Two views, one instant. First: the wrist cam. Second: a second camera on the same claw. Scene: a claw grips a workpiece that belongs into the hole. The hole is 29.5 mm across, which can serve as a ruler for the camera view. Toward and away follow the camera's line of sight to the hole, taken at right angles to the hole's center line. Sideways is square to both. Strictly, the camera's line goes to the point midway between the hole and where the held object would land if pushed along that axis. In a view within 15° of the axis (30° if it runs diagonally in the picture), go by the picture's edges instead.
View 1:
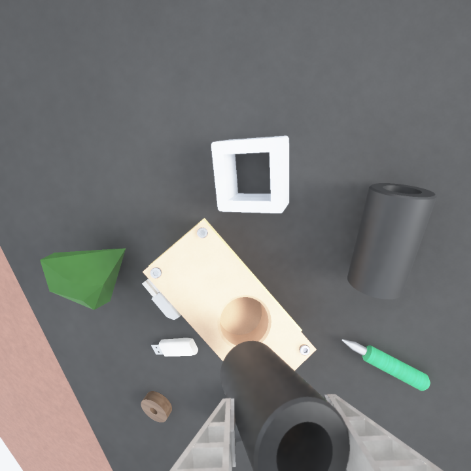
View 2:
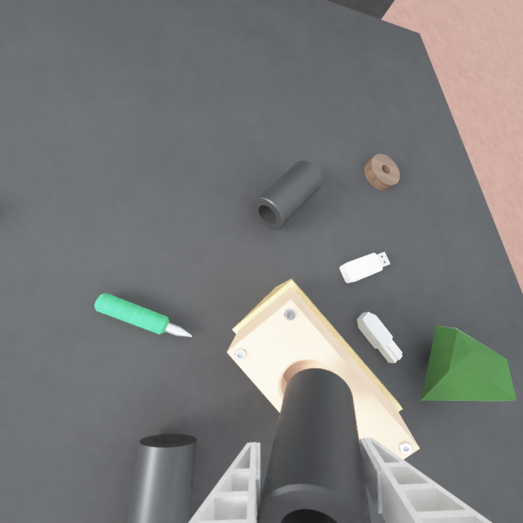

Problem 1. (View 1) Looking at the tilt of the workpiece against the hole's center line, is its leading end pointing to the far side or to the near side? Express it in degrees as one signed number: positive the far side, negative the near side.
+1
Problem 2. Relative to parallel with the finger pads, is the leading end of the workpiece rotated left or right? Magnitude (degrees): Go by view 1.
13° left
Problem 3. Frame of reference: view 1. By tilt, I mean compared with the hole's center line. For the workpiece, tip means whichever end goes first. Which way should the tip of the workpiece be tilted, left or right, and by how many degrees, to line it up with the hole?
Right, 7 degrees
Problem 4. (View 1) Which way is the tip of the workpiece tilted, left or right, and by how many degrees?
Left, 7 degrees
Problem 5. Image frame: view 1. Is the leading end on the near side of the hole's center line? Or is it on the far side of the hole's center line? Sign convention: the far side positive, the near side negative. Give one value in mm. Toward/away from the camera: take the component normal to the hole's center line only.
+11.5
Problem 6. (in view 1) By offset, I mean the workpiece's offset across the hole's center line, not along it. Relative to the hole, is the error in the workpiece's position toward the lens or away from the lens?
Away from the lens
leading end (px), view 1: (250, 372)
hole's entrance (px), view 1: (244, 322)
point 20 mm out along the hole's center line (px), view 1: (250, 334)
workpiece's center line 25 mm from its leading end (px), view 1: (268, 399)
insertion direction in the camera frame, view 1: [-0.11, 0.02, 0.99]
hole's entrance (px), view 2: (308, 387)
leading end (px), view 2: (318, 399)
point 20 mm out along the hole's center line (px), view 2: (310, 410)
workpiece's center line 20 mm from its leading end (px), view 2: (316, 434)
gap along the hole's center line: 32.8 mm
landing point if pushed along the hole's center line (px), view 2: (312, 364)
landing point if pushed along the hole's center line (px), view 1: (241, 345)
